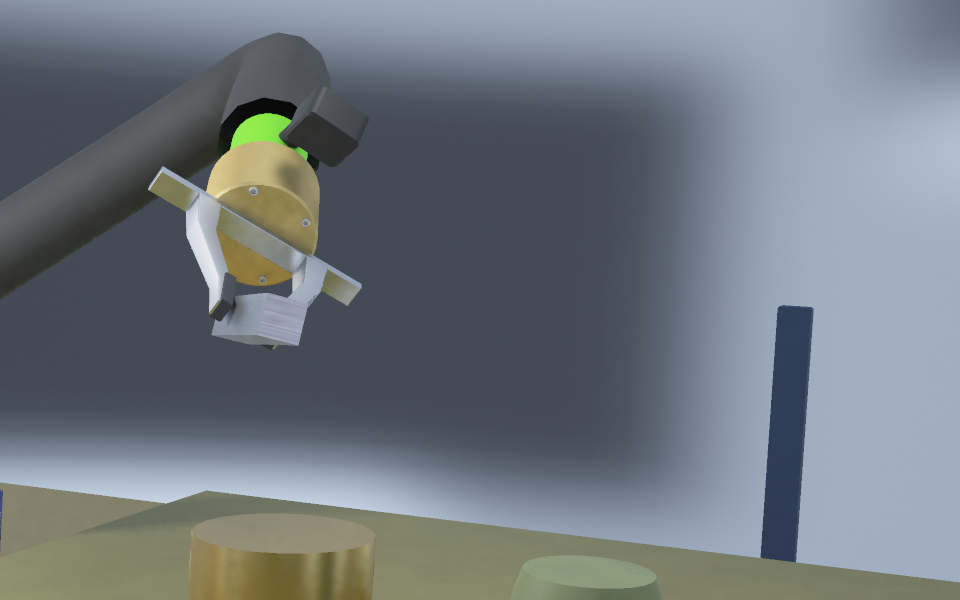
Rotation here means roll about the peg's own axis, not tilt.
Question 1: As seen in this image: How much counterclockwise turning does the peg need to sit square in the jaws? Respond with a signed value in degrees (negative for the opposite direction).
-15

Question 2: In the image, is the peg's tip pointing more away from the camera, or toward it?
toward

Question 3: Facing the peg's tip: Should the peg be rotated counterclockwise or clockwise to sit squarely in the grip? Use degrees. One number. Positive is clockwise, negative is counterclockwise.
+15
